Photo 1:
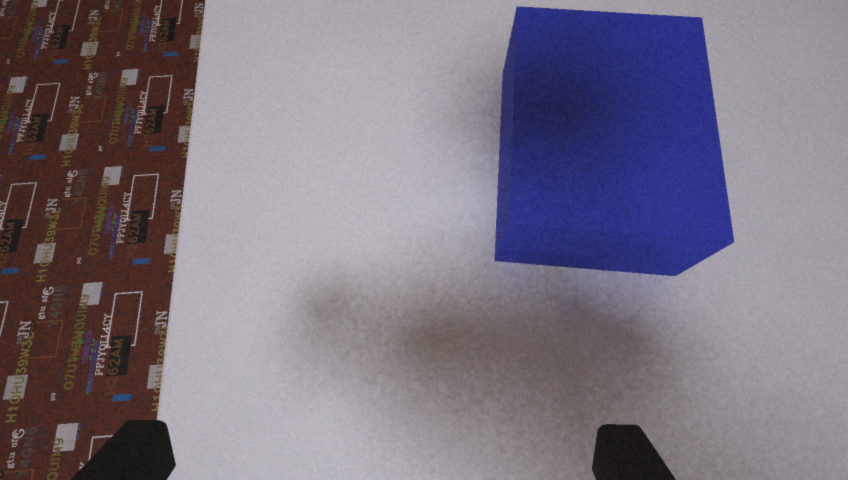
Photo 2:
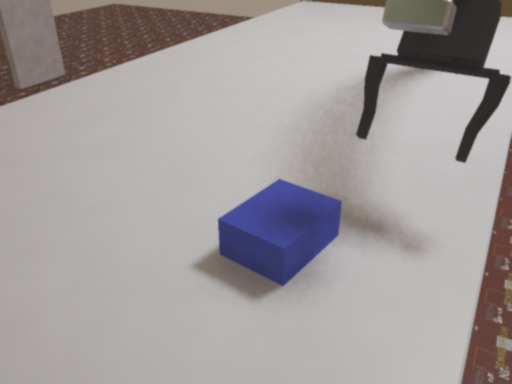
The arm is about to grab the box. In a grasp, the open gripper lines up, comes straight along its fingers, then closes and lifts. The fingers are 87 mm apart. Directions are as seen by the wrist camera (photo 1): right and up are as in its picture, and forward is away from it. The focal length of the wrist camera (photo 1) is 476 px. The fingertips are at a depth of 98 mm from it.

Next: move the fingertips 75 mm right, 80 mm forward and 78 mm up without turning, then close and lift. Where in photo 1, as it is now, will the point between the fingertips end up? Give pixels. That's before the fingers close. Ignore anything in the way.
(602, 145)

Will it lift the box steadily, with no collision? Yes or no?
Yes

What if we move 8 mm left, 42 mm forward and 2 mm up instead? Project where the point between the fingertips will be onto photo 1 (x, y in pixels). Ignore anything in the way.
(366, 377)
